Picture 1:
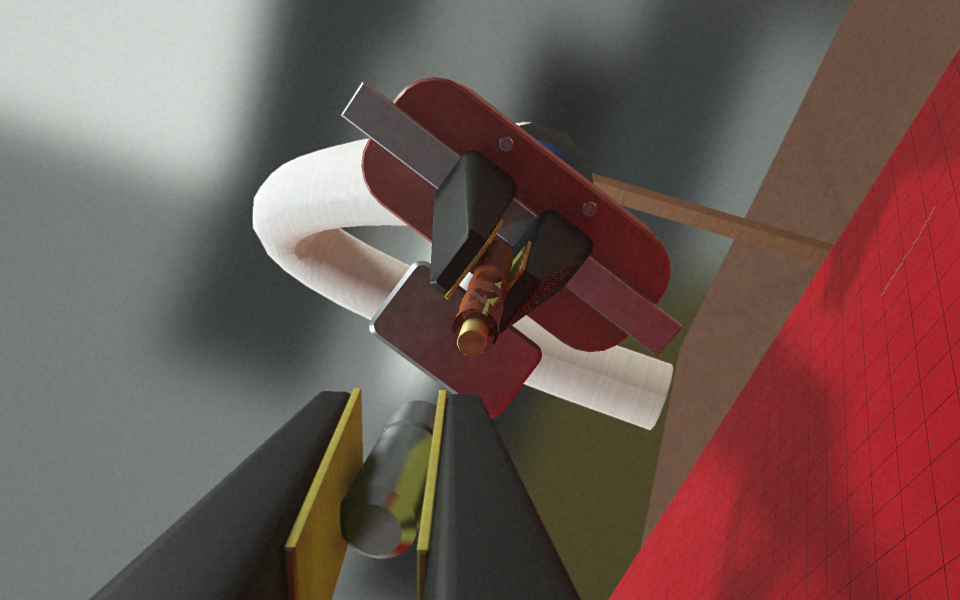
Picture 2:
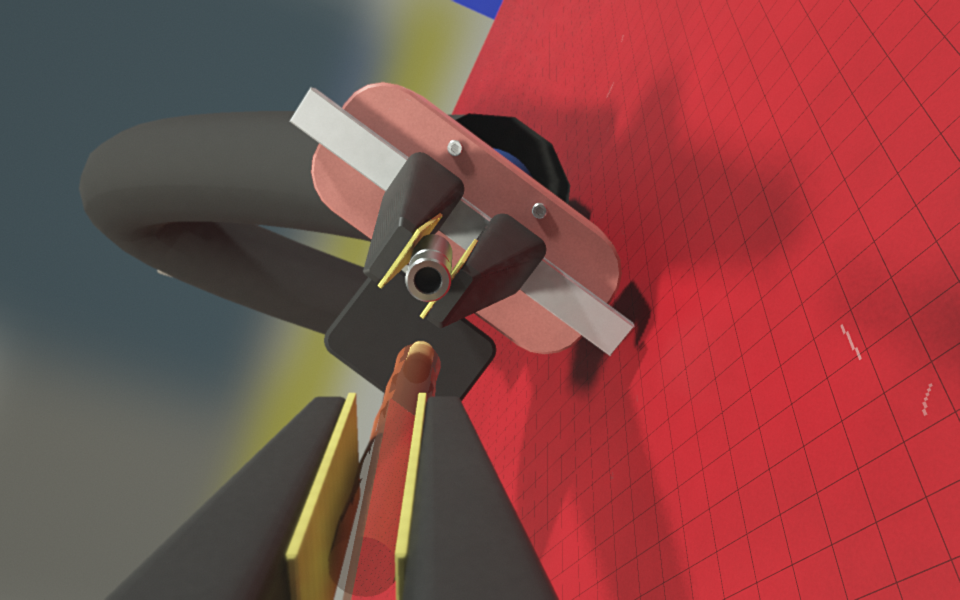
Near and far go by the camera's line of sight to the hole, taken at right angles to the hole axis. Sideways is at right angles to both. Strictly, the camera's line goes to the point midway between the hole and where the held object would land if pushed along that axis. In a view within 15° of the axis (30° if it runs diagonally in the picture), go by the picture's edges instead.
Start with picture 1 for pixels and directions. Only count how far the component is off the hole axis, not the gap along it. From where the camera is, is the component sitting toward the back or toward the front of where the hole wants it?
front
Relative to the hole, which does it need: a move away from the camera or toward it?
away
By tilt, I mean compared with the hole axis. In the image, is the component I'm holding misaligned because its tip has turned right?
Yes
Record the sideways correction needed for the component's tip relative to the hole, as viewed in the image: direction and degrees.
Left, 2.5°
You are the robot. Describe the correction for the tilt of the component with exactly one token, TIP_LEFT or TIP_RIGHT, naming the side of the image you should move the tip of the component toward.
TIP_LEFT
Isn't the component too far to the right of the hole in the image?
Yes
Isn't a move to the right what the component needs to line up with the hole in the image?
No
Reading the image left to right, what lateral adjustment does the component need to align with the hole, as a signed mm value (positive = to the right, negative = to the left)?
-1.5 mm
